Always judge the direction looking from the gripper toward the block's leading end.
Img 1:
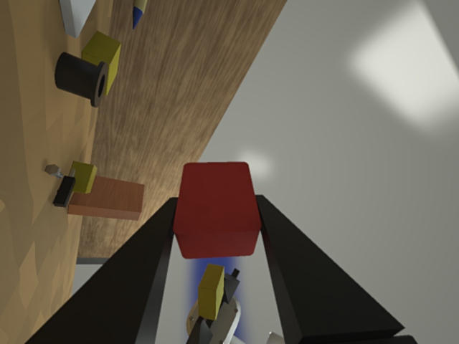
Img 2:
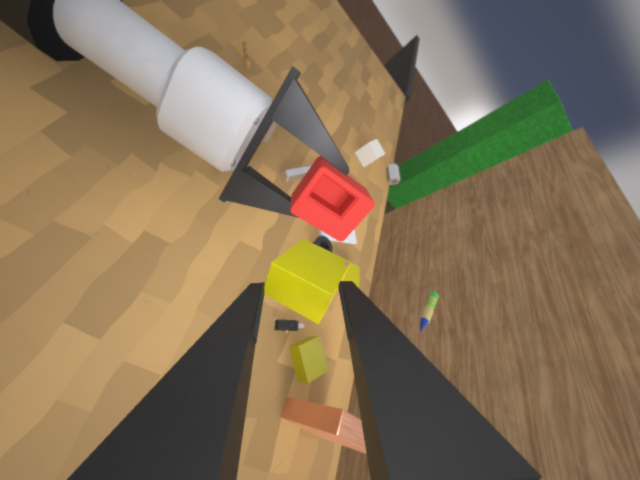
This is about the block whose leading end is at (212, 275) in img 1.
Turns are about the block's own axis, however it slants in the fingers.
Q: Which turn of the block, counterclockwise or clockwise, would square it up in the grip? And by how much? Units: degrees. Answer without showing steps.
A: counterclockwise, 20.0°
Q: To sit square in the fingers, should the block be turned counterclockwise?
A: yes
